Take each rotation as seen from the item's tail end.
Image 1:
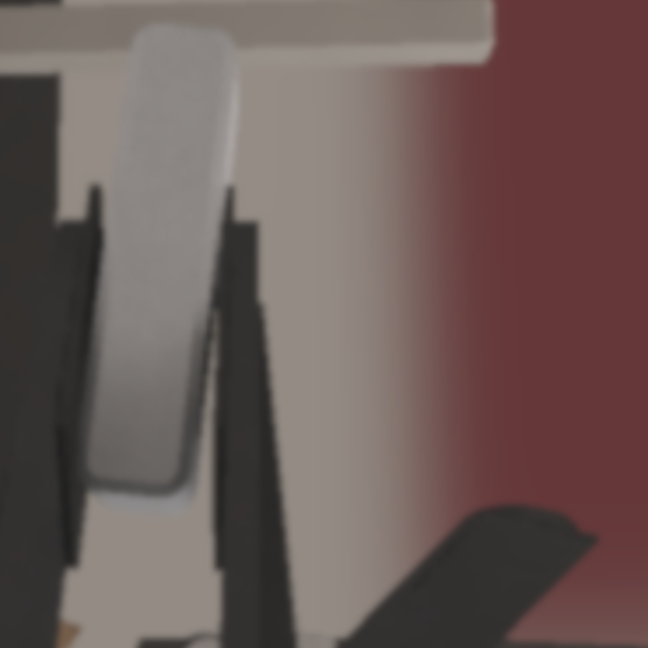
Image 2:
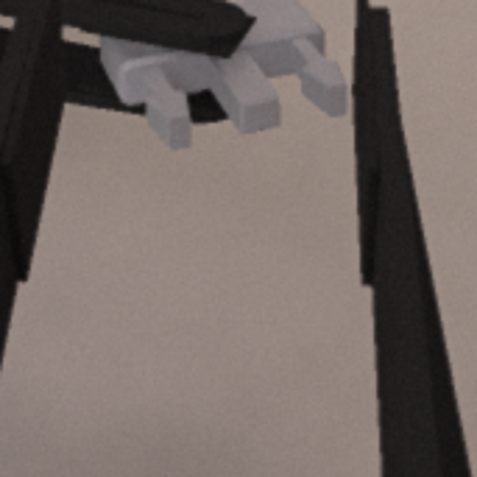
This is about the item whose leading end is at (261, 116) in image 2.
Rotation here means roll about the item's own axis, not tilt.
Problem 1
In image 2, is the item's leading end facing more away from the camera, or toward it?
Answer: Toward
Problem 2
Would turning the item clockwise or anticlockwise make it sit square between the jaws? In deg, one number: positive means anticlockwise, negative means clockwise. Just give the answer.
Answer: 4.9
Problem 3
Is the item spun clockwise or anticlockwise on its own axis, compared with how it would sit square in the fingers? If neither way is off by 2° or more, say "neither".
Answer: Clockwise
